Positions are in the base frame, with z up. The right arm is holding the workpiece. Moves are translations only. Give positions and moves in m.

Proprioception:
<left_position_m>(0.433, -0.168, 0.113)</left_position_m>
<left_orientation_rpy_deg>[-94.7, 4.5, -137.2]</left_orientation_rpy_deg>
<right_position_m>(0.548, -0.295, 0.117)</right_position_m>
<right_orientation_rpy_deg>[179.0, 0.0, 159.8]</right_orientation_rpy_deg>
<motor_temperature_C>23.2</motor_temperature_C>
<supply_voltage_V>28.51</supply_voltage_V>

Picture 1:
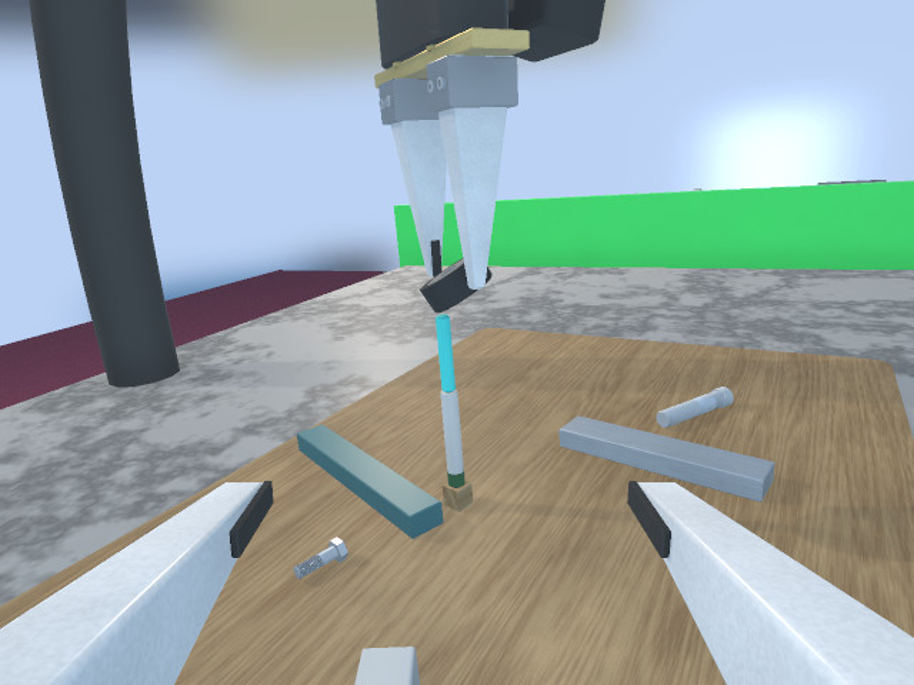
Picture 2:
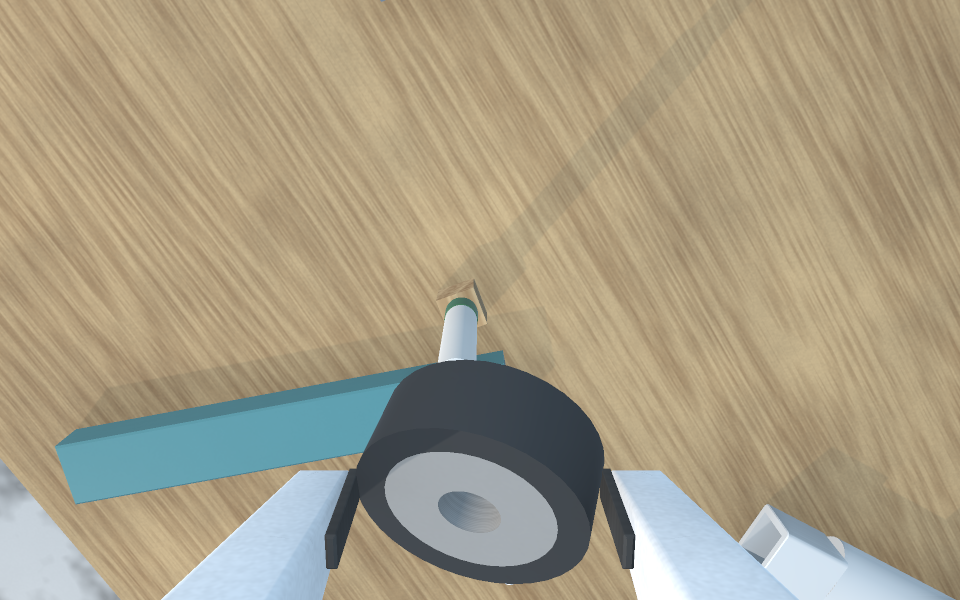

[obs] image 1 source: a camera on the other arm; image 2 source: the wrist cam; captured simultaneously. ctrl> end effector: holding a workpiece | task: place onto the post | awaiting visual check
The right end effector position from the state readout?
(0.548, -0.295, 0.117)
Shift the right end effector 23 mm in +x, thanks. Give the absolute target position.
(0.571, -0.295, 0.117)
